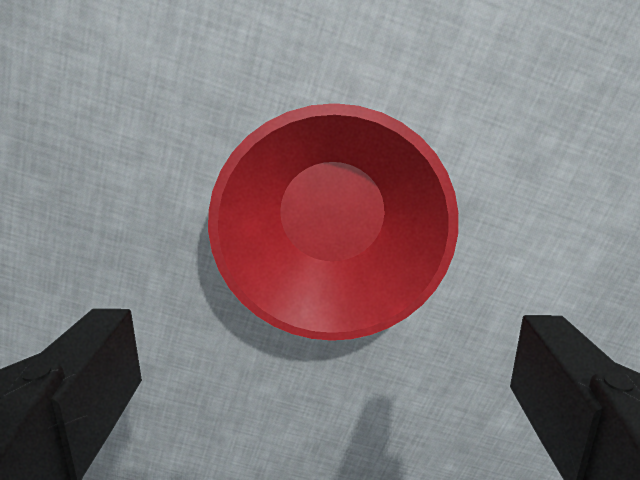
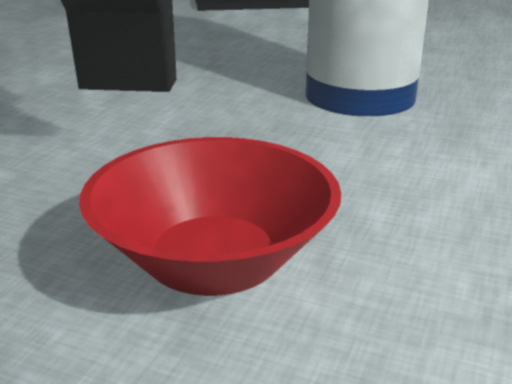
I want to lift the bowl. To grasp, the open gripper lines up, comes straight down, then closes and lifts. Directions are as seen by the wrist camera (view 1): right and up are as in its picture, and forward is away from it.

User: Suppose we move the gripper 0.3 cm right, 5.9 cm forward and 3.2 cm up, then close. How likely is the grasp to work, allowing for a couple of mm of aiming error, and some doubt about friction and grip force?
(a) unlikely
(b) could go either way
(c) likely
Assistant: c

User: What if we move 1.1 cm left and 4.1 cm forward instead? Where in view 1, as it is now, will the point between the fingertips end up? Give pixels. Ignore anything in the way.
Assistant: (292, 321)

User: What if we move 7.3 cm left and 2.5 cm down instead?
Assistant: (32, 447)

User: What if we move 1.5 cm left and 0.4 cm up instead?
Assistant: (267, 332)

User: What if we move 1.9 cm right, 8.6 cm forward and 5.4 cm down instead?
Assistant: (367, 427)

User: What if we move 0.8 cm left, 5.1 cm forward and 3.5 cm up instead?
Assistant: (302, 220)

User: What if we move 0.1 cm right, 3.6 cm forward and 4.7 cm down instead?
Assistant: (327, 468)

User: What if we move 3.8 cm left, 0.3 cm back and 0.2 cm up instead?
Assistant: (169, 342)
